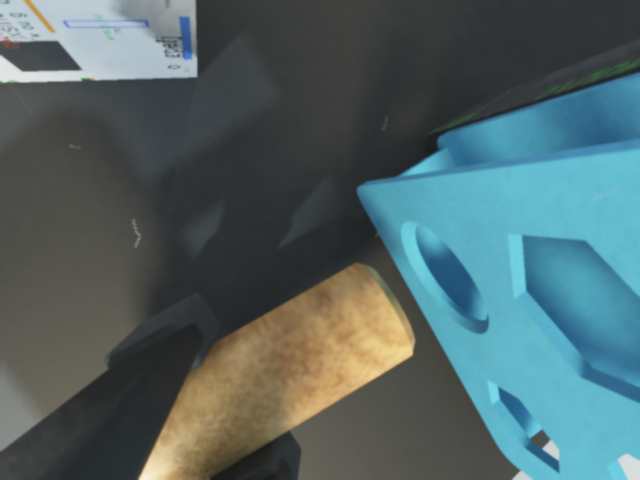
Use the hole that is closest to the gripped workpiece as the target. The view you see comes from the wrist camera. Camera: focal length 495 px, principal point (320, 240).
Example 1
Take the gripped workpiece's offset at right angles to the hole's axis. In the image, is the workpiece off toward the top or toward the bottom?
Top
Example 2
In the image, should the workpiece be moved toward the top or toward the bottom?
Bottom
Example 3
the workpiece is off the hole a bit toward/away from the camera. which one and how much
away, 4.7 mm
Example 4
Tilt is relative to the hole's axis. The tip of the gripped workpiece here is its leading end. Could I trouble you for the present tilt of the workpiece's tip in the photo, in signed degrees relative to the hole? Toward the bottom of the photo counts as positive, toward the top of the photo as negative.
+3°
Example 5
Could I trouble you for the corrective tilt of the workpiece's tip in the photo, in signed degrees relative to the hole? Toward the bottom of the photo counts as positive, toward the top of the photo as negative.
-3°
